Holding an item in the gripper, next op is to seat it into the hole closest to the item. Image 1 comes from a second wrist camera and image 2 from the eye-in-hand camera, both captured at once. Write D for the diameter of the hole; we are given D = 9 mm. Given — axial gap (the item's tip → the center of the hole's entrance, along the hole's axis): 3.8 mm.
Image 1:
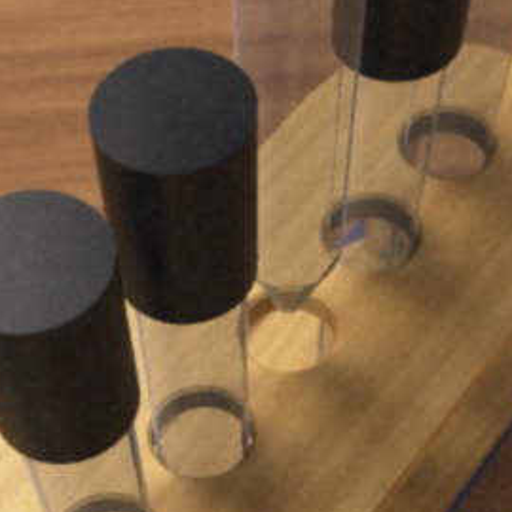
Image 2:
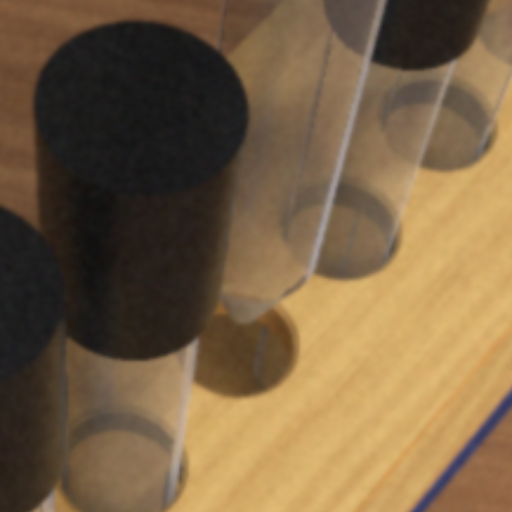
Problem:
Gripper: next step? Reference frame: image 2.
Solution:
It's lined up and straight, so push it straight in.
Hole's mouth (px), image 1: (289, 327)
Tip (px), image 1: (288, 303)
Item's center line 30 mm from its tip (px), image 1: (298, 17)
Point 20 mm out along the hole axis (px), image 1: (295, 169)
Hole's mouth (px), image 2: (234, 341)
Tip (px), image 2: (242, 311)
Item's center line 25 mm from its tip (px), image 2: (291, 59)
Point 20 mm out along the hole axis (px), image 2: (268, 164)
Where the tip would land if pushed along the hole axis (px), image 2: (237, 339)
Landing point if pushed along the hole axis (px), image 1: (287, 329)
